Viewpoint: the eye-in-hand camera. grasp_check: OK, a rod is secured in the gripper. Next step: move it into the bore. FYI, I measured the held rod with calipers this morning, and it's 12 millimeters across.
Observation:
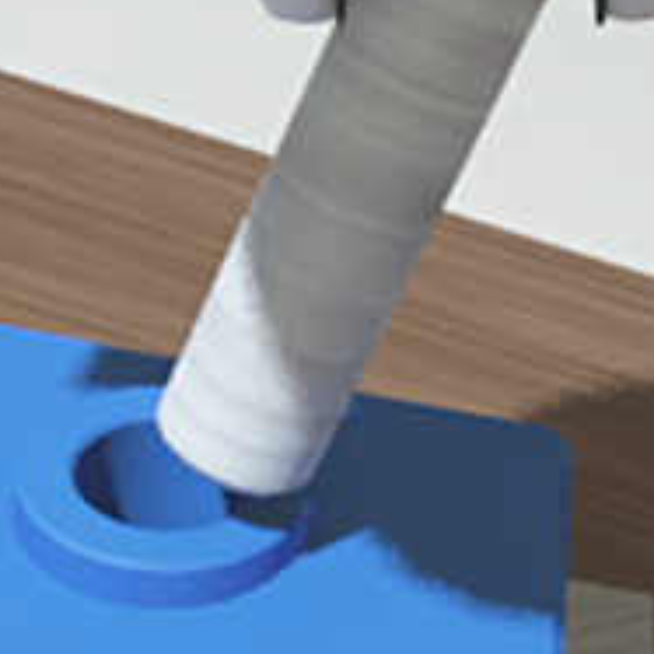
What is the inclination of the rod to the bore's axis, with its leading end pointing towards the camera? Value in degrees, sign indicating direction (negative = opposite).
5
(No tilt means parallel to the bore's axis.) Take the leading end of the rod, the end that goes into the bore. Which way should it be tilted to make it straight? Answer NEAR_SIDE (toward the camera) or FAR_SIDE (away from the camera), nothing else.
FAR_SIDE
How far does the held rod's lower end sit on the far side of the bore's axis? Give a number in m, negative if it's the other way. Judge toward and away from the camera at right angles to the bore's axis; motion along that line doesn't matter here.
-0.0032
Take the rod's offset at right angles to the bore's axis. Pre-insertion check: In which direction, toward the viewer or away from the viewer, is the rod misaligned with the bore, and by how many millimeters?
Toward the viewer, 3.2 mm
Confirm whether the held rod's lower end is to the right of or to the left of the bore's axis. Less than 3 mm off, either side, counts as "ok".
right
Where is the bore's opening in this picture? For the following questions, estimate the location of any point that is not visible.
[167, 468]
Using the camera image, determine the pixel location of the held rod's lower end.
[231, 449]
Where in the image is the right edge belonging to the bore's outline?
[259, 475]
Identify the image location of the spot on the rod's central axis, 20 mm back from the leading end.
[344, 212]
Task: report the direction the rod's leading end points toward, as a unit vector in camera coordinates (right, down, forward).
[-0.43, 0.87, 0.26]
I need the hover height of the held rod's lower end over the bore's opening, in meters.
0.0045
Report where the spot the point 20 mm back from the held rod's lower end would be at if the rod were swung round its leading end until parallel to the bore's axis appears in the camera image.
[262, 203]
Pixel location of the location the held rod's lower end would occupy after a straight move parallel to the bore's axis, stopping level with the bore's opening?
[225, 500]
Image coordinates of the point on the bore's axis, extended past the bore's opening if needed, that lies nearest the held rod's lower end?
[173, 418]
